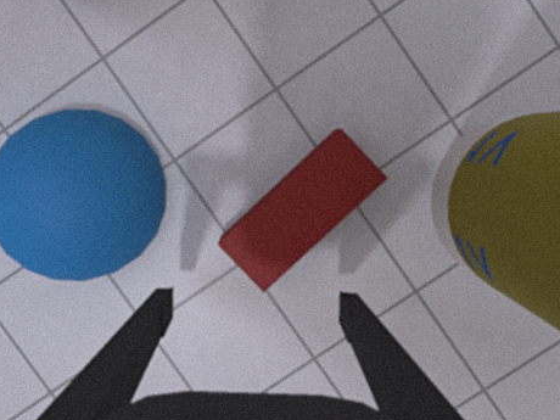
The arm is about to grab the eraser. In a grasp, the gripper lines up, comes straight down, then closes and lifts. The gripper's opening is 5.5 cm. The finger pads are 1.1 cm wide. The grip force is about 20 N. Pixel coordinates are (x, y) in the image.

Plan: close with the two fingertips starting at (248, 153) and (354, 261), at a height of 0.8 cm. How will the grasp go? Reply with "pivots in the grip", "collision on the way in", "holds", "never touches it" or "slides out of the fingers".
holds
